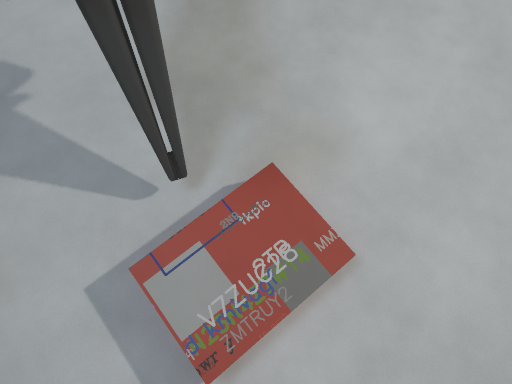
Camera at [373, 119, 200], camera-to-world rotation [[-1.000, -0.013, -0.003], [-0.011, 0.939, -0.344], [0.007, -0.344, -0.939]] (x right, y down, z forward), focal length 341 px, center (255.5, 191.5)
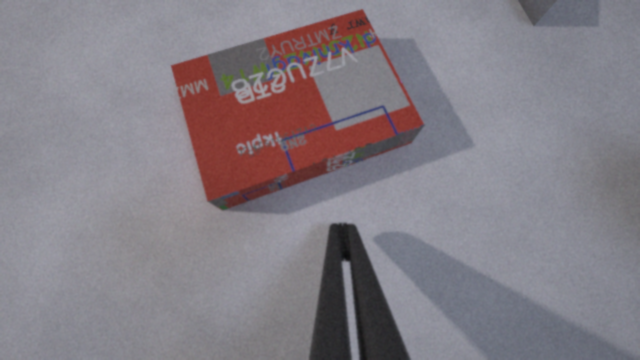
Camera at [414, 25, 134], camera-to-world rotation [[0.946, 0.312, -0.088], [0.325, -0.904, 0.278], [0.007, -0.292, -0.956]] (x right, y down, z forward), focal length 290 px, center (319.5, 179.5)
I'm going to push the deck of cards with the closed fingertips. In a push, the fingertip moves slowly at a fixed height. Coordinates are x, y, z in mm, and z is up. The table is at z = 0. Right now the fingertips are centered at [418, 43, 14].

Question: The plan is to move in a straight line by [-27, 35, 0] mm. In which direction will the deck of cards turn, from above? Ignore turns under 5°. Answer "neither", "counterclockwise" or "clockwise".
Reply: neither

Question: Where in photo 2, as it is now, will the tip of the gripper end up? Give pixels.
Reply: [308, 134]

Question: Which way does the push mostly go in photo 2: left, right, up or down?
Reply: up

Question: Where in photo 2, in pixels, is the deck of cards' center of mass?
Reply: [295, 105]
